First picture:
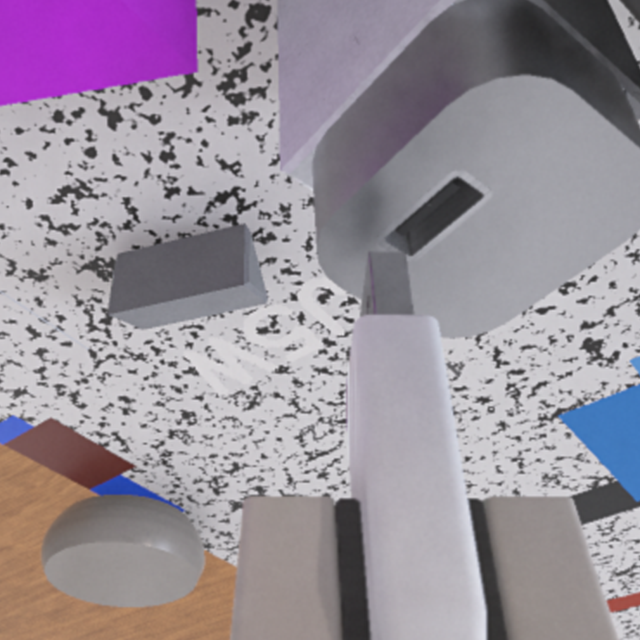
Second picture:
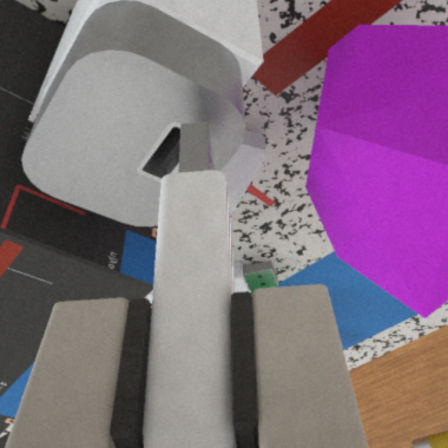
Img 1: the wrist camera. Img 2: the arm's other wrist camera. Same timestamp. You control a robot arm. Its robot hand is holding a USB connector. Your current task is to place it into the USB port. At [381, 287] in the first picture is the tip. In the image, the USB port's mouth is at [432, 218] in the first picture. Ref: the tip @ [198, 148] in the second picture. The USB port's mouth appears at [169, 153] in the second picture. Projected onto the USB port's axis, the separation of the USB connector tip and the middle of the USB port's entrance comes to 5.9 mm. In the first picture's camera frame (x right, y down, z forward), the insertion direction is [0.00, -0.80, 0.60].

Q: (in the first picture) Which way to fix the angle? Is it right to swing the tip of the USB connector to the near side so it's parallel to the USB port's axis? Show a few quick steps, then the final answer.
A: If it were straight, the USB connector would be seen about 46° from end-on
It's seen about 43° from end-on
Its back end leans 46 - 43 = 3° to the near side, so its tip points to the far side
So: yes
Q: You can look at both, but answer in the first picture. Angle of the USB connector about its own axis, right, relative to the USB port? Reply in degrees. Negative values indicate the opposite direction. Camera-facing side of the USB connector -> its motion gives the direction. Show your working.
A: Across its tip, its midline runs from [363, 287] to [399, 287]
Matched to the USB port, that would run from [367, 279] to [394, 295]
So it's rolled about 37° left
So: -37
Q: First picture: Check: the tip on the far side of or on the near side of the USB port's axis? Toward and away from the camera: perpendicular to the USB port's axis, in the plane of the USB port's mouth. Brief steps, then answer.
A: The first picture: tip at [381, 287], USB port at [432, 218]
The second picture: tip at [198, 148], USB port at [169, 153]
Let g be the gap along the axis, d the offset away from the first picture's camera, and s the offset to the right in the first picture
s ≈ -7.4 mm
In the first picture it looks 7.0 mm out along the axis: 0.67 g + 0.74 d + 0.04 s = 7.0
In the second picture it looks -1.3 mm out along the axis: 0.67 g - 0.67 d + 0.33 s = -1.3
Solving: g = 6.1 mm, d = 4.4 mm
So: far side
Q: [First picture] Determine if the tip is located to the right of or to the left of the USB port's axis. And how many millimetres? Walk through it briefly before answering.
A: Tip at [381, 287], USB port at [432, 218]
Gap along the axis ≈ 5.9 mm
Pushed straight in, it lands at [377, 254]
Its miss has a component of 59.9 px left
Scale that way ≈ 8.12 px/mm
Offset = 59.9 / 8.12 = 7.4 mm
So: left, 7.4 mm
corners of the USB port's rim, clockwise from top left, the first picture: [382, 239], [456, 174], [486, 195], [411, 257]
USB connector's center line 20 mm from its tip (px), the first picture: [394, 413]
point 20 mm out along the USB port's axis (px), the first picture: [454, 341]
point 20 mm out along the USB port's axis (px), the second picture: [161, 240]
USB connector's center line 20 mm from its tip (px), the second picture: [197, 247]
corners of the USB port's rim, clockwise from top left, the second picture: [174, 125], [199, 136], [165, 180], [140, 170]
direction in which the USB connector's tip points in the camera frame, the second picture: [-0.07, -0.67, 0.74]
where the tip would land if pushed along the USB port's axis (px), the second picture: [199, 125]
